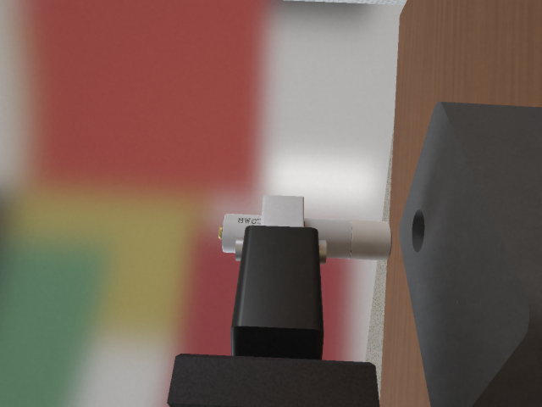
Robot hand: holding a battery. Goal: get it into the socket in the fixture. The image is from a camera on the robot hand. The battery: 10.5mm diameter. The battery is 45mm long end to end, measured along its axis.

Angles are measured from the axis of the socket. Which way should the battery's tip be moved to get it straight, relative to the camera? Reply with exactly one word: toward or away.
toward
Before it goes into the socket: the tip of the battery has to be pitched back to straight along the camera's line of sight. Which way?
Toward the lens
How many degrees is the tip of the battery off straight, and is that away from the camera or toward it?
2.2°, away from the camera
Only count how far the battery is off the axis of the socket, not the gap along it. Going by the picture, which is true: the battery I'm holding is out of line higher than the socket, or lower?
lower
